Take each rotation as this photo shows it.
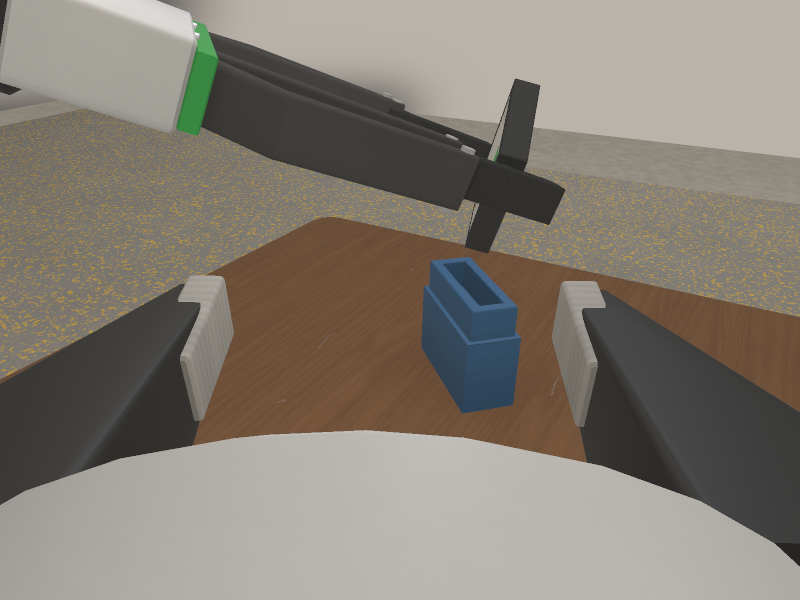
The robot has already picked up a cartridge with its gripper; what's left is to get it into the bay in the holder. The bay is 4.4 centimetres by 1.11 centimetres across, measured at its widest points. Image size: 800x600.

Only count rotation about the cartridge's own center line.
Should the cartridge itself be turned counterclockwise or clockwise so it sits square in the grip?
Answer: Counterclockwise

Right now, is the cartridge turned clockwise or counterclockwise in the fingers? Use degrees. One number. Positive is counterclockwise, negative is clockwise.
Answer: -27.1
